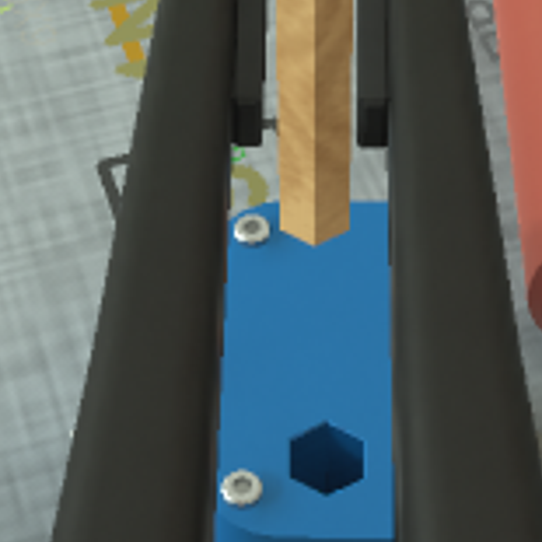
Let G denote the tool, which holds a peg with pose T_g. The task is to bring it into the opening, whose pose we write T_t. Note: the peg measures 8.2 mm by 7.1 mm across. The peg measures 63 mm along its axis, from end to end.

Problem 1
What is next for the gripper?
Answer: Swing the peg's rear end 2.5° away from the viewer, pivoting on its tip. Shift the peg 1.9 mm to the right and 3.2 mm toward the viewer. Then guide it straight in.

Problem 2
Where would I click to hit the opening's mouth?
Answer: (327, 457)

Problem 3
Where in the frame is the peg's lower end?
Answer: (314, 213)

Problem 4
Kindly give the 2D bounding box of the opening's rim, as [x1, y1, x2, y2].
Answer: [290, 424, 363, 492]

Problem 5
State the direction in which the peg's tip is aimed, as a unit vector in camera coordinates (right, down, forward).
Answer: [0.00, 0.73, 0.68]

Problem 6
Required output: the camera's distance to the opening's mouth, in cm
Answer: 26.0 cm

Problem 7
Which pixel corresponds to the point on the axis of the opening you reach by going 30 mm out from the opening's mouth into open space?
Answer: (331, 290)

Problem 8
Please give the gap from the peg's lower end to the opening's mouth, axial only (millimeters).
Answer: 38.4

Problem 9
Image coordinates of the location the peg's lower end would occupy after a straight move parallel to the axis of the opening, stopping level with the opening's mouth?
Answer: (311, 432)

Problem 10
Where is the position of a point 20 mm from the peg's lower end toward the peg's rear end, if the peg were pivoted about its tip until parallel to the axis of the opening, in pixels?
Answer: (317, 79)

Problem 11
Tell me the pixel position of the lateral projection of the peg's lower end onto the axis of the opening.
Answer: (332, 238)
